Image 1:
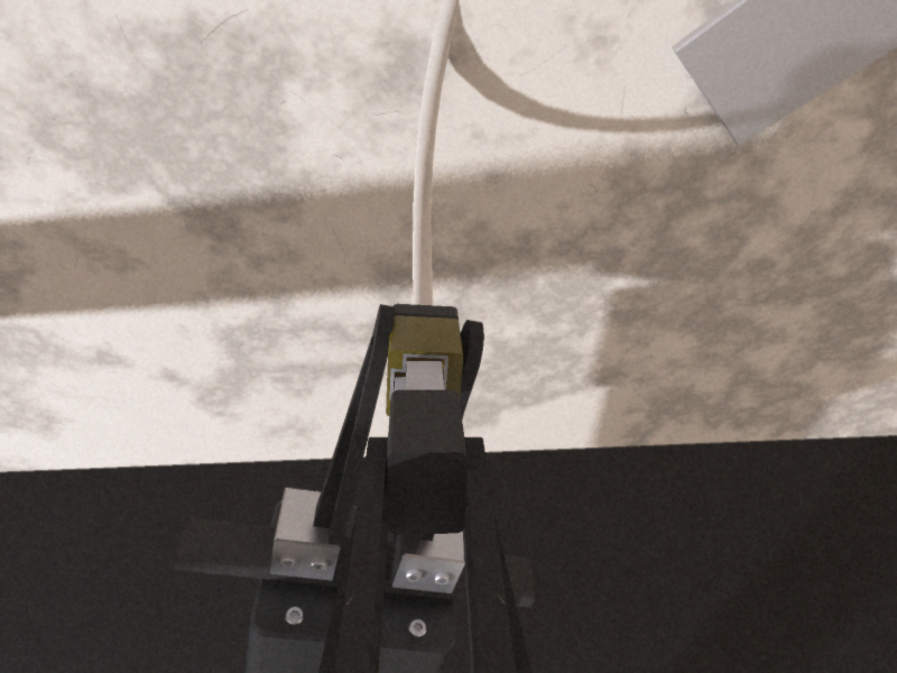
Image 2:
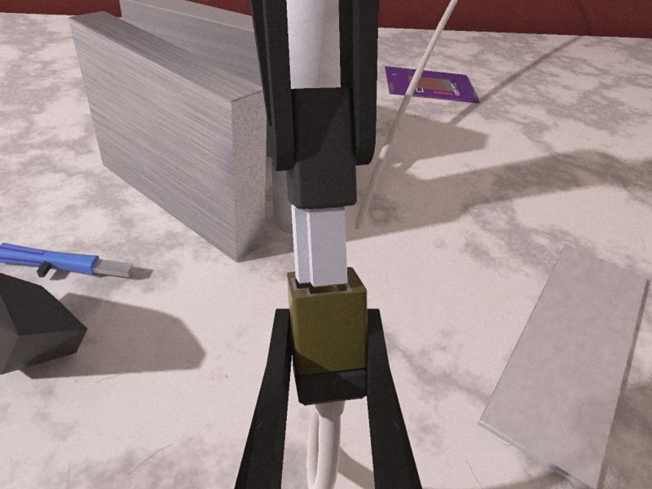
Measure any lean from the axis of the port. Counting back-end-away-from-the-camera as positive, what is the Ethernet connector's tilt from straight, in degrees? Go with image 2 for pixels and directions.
5.2 degrees
